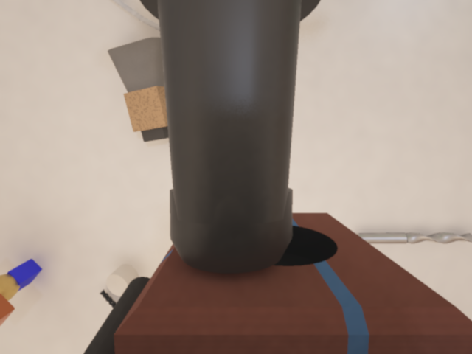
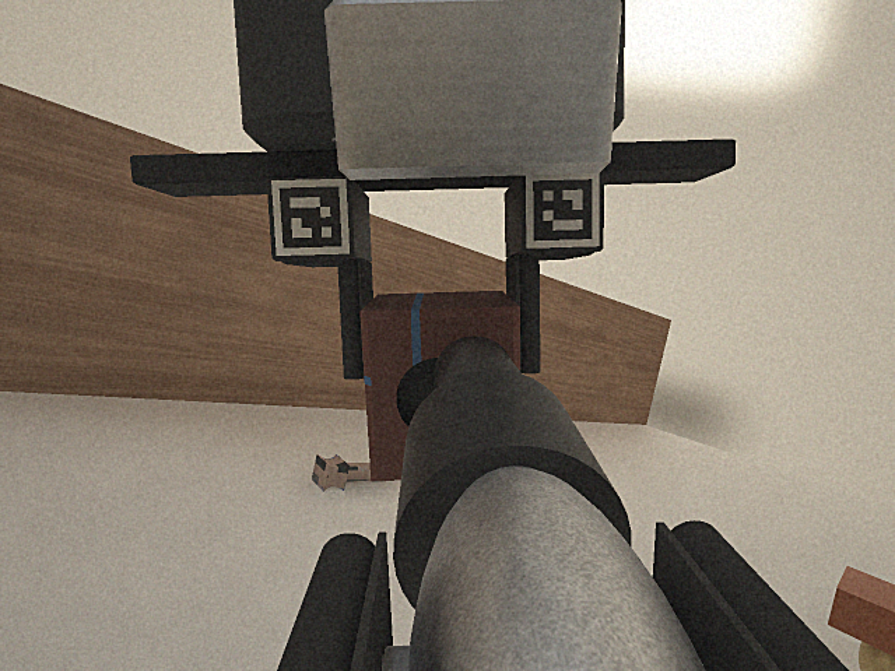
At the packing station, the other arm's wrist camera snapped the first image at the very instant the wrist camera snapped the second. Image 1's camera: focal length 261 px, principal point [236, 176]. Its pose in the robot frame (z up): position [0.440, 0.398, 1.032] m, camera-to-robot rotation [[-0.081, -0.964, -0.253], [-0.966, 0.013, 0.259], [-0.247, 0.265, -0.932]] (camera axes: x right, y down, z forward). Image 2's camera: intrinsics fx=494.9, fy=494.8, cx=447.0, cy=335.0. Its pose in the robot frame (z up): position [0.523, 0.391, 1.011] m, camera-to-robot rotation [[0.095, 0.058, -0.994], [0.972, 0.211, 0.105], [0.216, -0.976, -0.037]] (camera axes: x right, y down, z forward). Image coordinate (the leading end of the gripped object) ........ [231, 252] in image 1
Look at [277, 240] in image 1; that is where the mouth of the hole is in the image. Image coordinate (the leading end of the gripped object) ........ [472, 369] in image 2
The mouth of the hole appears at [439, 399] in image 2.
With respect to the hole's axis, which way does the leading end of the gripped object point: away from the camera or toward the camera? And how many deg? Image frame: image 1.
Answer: 4.1° toward
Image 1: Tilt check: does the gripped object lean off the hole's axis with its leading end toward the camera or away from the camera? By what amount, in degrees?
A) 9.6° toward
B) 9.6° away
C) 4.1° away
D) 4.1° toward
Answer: D
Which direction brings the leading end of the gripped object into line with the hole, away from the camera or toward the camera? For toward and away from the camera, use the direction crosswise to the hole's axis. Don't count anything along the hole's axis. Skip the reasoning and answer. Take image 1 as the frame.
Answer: Away
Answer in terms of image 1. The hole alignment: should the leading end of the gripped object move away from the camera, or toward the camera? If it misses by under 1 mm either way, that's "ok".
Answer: Away
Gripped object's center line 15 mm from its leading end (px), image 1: [231, 142]
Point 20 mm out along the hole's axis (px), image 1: [279, 113]
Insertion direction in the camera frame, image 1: [0.00, 0.99, 0.12]
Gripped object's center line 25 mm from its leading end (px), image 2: [484, 421]
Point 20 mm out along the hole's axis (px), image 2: [439, 436]
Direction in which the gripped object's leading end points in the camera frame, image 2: [-0.02, -0.27, 0.96]
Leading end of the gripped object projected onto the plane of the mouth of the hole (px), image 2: [472, 368]
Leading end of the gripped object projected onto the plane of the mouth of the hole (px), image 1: [231, 257]
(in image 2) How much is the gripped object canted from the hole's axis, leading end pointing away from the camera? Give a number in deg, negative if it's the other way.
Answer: -4.1
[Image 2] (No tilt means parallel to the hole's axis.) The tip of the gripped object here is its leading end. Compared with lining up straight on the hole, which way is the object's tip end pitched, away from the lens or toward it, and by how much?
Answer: Toward the lens, 4.1°
